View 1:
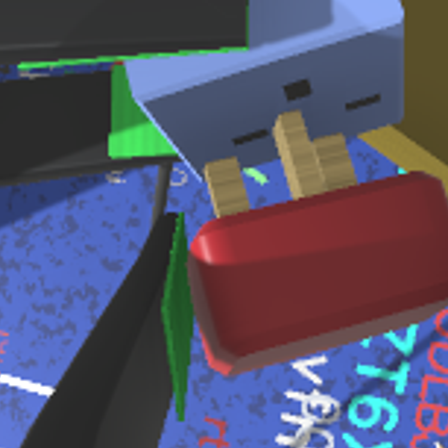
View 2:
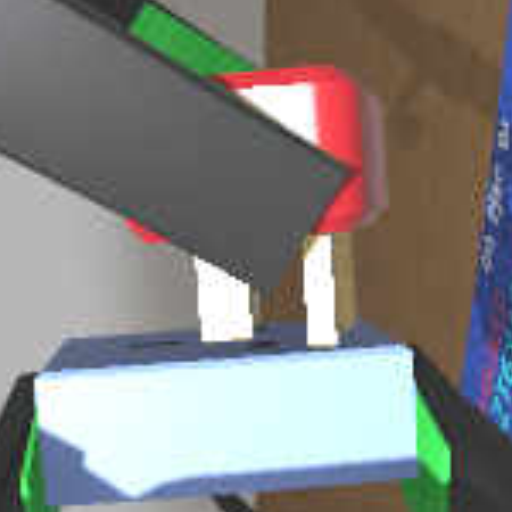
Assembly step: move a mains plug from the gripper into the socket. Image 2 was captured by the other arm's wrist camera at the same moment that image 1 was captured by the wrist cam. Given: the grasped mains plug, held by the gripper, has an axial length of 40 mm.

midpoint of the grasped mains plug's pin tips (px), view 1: (279, 133)
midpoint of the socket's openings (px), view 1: (302, 103)
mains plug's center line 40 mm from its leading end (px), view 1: (340, 337)
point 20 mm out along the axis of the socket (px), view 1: (334, 209)
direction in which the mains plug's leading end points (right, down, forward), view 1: [-0.29, -0.93, 0.24]
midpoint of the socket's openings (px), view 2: (200, 340)
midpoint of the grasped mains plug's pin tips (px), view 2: (275, 338)
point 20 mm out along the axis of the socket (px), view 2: (191, 218)
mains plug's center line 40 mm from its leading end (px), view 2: (259, 86)
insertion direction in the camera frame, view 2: [0.07, 0.99, 0.10]
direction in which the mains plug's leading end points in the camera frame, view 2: [0.07, 0.99, 0.10]
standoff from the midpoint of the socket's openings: 0.1 mm
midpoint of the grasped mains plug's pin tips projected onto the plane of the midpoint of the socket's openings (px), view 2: (275, 339)
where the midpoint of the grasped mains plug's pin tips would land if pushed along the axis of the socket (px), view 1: (279, 132)
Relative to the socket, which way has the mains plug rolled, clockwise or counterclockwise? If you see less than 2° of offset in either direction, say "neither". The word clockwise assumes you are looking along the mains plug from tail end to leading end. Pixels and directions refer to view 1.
clockwise
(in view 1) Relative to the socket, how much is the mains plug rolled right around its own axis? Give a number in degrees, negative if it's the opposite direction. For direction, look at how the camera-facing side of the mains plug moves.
15
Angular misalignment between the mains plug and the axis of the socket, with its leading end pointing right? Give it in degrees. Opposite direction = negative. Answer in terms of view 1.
0
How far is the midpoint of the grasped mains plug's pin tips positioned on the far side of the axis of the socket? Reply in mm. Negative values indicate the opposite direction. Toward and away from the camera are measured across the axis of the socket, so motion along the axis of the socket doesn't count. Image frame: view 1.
12.0
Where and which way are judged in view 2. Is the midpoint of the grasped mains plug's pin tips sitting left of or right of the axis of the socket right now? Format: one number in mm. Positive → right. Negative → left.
12.1
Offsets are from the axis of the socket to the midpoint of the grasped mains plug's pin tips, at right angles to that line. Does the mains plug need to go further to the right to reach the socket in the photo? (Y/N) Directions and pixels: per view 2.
N
